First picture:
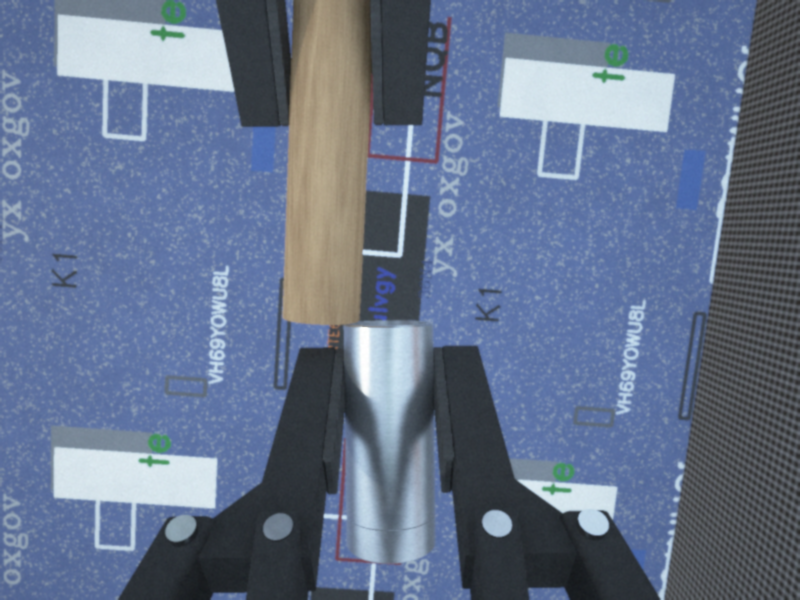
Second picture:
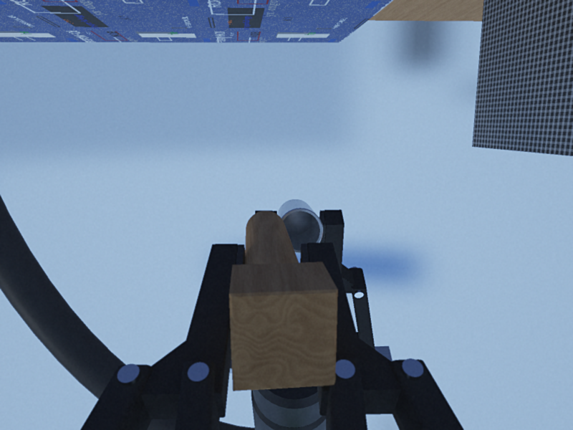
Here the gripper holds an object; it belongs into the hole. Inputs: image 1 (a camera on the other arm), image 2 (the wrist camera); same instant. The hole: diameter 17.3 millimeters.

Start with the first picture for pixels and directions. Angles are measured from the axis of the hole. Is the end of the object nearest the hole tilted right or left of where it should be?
left
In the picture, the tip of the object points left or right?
left
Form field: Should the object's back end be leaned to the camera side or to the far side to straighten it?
The back end should be leaned 6° to the far side.
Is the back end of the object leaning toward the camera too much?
Yes
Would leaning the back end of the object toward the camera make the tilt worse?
Yes
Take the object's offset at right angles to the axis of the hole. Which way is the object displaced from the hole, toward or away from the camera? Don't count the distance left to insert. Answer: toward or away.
away
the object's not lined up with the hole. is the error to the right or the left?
to the left
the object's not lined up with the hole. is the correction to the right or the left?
to the right
